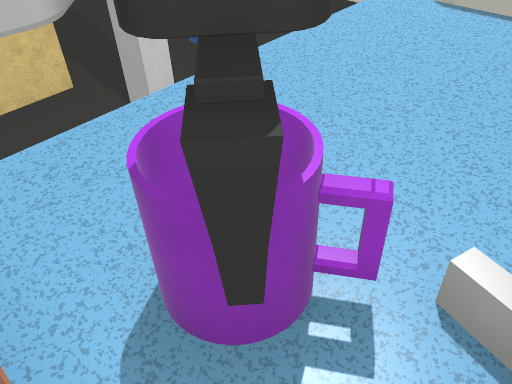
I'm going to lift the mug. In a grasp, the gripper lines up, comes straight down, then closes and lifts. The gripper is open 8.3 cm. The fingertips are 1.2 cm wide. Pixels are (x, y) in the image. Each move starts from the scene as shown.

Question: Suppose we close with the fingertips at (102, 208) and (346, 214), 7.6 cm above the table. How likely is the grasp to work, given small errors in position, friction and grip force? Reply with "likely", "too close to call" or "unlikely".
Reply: unlikely

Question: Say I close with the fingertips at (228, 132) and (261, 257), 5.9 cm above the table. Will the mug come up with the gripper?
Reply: Yes

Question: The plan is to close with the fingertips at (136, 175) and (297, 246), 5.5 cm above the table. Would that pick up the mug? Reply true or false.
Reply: true

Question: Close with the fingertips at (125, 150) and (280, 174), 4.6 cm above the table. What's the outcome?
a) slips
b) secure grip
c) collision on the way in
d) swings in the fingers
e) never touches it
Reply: c

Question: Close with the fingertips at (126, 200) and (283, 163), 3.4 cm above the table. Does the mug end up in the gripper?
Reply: No

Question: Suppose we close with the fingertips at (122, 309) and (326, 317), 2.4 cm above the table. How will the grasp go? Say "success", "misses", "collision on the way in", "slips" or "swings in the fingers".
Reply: slips

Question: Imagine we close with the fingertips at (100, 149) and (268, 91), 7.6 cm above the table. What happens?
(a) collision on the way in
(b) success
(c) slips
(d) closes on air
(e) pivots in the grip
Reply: c

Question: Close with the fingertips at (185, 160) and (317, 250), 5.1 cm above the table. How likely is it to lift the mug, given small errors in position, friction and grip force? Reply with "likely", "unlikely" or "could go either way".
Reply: could go either way
